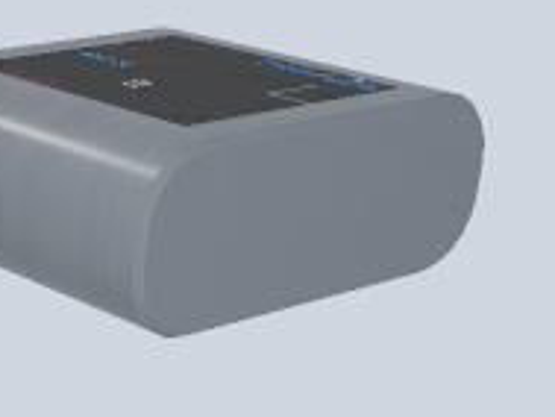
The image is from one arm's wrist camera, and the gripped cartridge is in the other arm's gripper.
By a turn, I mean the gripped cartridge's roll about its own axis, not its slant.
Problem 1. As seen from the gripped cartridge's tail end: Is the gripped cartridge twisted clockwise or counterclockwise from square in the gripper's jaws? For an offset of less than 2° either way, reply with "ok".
Clockwise
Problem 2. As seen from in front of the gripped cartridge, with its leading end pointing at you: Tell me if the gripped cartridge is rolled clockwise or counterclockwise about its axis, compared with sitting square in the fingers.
Counterclockwise
